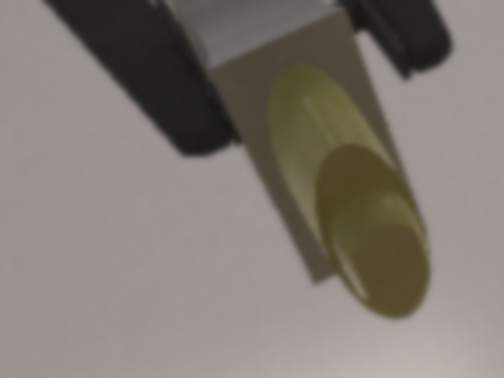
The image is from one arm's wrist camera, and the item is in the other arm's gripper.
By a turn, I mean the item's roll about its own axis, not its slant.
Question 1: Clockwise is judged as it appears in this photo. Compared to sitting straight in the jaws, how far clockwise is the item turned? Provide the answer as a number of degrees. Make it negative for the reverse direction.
-6

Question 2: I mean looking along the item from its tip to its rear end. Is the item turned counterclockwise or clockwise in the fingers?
Counterclockwise

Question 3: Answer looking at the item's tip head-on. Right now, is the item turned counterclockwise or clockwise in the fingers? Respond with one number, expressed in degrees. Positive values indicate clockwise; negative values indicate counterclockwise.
-6

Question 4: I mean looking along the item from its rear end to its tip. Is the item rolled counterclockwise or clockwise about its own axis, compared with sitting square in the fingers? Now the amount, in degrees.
6° clockwise
